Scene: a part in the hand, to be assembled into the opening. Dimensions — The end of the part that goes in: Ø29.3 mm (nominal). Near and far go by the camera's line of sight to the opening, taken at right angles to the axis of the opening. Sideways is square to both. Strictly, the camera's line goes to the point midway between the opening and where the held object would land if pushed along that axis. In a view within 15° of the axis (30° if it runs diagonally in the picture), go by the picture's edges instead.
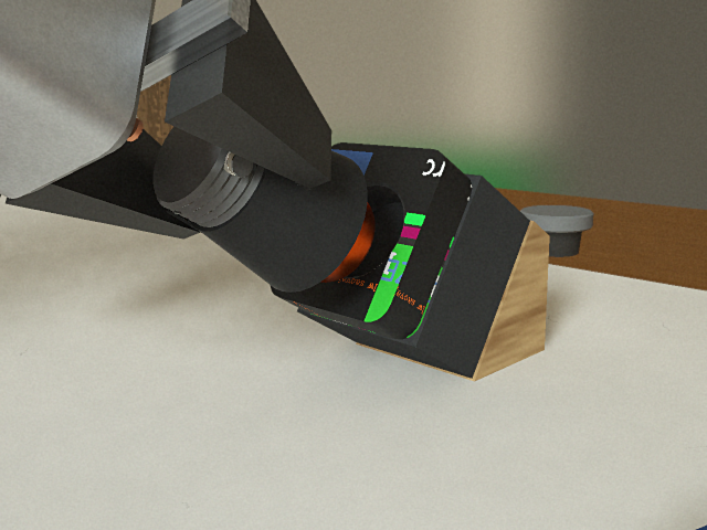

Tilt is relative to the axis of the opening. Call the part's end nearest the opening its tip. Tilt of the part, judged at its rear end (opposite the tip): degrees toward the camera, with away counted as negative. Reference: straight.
-2°
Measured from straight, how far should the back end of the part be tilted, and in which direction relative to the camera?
2°, toward the camera
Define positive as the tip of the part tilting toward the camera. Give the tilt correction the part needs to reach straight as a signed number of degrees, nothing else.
-2
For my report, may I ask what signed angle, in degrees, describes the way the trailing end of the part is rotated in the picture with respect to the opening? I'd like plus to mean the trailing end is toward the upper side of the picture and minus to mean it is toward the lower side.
-2°
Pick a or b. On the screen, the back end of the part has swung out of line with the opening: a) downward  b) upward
a
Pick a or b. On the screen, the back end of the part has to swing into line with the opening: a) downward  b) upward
b
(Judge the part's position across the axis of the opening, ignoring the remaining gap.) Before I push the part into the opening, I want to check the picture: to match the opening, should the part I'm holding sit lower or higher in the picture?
higher
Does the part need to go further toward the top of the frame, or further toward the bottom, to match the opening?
Further toward the top
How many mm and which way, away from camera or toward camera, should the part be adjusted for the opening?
6.3 mm away from the camera.
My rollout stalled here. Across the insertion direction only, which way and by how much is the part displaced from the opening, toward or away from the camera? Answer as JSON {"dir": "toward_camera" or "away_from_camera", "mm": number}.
{"dir": "toward_camera", "mm": 6.3}
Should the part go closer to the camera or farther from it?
Farther
